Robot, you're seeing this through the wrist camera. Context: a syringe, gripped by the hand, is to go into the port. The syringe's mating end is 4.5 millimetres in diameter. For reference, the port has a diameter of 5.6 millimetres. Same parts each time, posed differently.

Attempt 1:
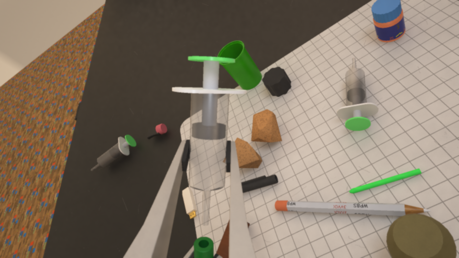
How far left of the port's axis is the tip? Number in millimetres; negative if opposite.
-1.0
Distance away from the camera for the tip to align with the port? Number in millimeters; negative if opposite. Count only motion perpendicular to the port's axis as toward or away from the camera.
-6.0
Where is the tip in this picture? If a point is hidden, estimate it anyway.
(205, 224)
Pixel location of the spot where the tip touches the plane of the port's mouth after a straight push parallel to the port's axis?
(205, 235)

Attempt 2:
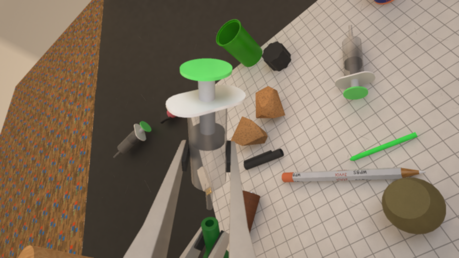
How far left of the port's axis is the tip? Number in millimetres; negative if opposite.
-1.8
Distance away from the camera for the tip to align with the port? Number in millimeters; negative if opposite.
-0.7
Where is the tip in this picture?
(209, 207)
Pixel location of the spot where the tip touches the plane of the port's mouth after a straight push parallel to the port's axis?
(212, 221)

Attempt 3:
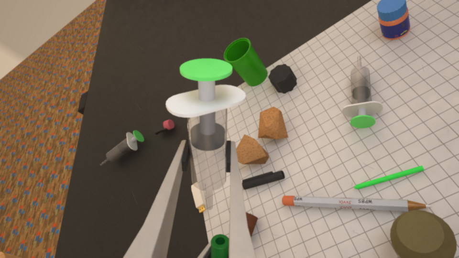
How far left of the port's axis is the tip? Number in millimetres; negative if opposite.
+6.1
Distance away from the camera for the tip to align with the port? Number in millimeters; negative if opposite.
-14.3
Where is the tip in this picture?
(209, 207)
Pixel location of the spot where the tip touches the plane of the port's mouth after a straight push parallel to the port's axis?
(209, 222)

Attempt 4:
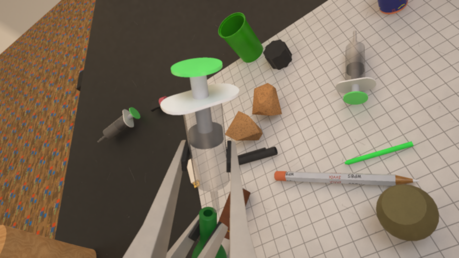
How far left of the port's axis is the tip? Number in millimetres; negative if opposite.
-5.1
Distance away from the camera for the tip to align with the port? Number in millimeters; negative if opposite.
+0.7
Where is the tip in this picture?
(216, 210)
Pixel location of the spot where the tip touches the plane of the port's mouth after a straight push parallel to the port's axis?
(216, 213)

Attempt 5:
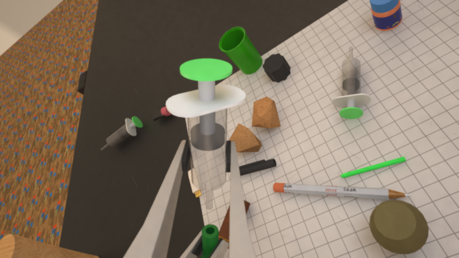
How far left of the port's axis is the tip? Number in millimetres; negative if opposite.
0.0
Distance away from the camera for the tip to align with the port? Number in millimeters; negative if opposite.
0.0
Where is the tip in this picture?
(209, 207)
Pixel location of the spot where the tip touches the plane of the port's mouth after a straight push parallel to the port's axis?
(210, 230)

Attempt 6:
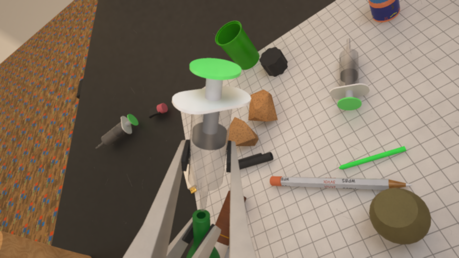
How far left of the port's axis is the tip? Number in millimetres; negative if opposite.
-1.1
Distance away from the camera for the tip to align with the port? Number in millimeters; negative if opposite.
+0.1
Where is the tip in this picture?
(202, 208)
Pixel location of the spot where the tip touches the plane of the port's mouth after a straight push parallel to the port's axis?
(203, 215)

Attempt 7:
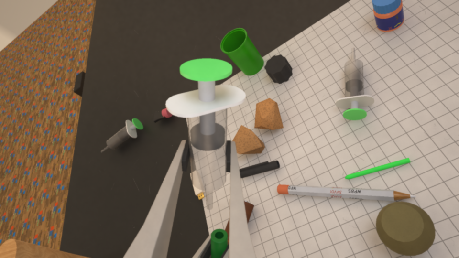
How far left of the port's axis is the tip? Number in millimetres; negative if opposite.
+5.7
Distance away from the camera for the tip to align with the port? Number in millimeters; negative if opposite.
-2.7
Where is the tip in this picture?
(209, 207)
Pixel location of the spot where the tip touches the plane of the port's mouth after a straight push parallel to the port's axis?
(210, 231)
